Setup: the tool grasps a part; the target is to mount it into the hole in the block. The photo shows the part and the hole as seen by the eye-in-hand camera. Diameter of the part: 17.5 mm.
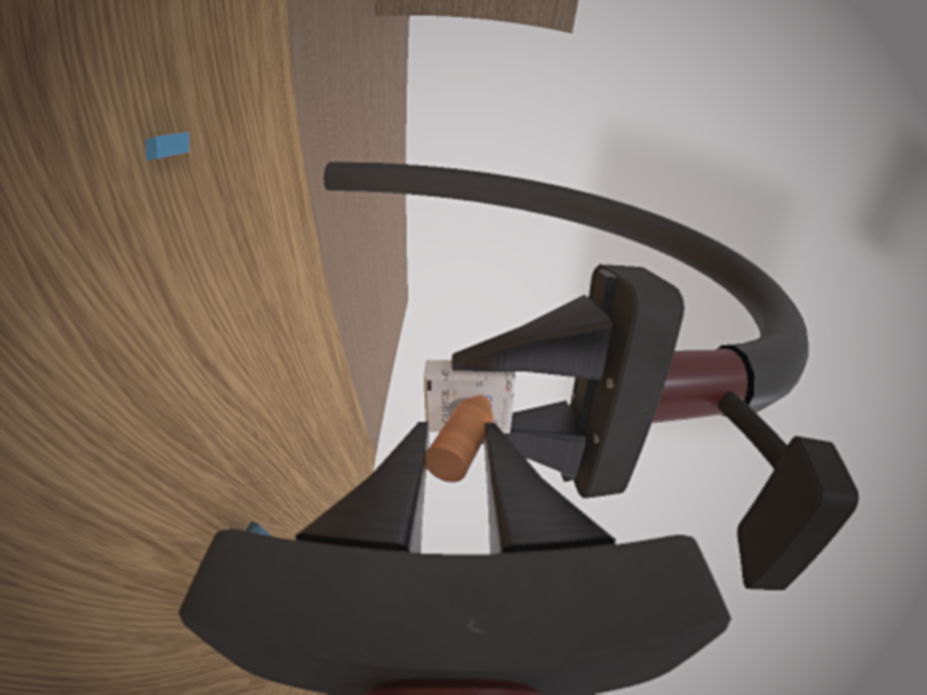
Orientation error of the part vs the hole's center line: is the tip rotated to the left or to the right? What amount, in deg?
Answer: 20° right

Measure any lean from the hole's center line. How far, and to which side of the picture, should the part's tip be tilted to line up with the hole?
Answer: 20° to the left

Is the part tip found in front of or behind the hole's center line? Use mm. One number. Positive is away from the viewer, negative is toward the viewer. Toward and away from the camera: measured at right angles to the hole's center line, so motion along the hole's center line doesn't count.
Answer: -7.9

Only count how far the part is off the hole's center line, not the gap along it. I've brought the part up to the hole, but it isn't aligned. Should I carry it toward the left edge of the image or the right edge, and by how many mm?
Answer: The left edge, 8.3 mm

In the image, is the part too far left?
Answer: No

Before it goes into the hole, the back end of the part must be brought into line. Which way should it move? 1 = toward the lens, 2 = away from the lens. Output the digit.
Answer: 2

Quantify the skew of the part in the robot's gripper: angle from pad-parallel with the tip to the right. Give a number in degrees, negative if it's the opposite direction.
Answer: 20

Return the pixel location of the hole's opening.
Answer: [464, 412]

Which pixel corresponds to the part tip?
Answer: [481, 402]

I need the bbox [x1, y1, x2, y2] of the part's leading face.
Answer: [473, 394, 490, 409]

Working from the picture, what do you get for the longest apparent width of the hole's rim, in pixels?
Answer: 37

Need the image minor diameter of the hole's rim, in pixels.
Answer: 29

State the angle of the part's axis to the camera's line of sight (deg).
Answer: 37

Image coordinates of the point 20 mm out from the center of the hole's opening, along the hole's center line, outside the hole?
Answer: [465, 439]

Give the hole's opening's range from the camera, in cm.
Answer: 18.4 cm

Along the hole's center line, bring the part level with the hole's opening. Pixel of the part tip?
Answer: [481, 398]
